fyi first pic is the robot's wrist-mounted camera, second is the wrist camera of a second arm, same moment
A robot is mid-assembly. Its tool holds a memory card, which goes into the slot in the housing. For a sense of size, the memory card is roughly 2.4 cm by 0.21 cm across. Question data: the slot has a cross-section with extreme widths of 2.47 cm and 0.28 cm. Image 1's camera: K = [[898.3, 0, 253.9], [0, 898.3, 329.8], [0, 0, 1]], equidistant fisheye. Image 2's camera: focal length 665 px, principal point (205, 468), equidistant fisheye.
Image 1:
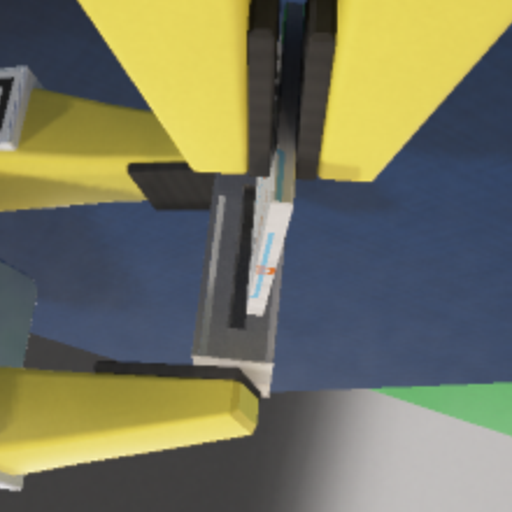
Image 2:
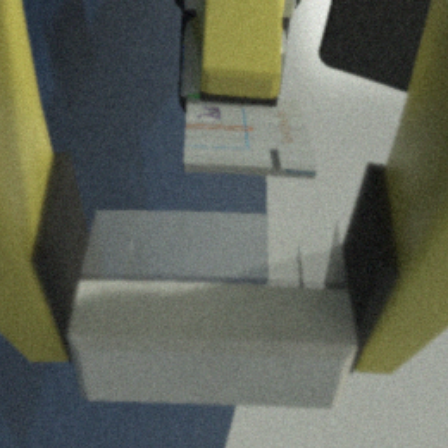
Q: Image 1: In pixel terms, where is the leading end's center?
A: (261, 228)
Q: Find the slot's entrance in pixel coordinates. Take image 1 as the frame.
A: (244, 254)
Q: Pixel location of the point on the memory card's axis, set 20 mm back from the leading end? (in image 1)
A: (277, 154)
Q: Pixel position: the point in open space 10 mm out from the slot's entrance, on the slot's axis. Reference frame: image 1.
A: (244, 229)
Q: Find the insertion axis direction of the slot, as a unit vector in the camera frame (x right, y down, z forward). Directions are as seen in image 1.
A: [-0.01, 0.28, 0.96]
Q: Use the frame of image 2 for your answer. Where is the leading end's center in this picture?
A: (250, 170)
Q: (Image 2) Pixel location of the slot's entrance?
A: (215, 245)
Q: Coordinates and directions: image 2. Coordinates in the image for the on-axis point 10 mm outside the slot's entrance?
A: (216, 206)
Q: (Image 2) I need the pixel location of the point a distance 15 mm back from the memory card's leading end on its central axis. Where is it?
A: (246, 133)
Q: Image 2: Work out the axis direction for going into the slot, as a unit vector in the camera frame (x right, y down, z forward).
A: [-0.03, 0.86, -0.51]
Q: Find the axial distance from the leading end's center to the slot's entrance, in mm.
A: 25
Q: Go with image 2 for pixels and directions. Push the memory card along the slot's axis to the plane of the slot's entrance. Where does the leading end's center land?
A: (253, 260)
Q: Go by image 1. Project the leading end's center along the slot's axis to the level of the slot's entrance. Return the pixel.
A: (257, 291)
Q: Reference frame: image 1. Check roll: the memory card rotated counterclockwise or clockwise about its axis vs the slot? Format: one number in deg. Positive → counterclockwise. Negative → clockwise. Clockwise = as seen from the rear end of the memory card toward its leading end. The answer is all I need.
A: 1
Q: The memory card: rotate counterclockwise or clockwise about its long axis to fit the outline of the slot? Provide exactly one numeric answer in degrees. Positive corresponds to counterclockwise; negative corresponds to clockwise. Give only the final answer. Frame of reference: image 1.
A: -1
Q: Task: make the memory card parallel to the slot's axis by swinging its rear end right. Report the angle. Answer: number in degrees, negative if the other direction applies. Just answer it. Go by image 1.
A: -4
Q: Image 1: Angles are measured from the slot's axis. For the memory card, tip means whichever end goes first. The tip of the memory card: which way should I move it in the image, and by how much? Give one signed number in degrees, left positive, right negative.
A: -4°
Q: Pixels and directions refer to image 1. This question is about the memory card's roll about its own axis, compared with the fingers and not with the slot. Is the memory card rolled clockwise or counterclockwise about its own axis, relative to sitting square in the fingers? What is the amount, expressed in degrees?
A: 1° clockwise
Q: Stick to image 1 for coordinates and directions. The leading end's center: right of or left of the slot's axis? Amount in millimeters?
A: 2 mm right
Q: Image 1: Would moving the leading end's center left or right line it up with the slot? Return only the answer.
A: left
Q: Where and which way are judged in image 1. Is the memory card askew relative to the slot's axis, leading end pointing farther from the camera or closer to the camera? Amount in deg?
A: 1° closer
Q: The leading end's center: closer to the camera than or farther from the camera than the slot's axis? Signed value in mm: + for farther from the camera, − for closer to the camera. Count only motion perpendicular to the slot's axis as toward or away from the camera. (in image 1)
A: -6
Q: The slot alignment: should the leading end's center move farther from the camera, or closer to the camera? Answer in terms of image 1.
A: farther
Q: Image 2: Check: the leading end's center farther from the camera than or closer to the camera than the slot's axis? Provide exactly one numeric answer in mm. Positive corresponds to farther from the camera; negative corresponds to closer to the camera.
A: 3
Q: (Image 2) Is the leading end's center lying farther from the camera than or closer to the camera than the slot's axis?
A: farther
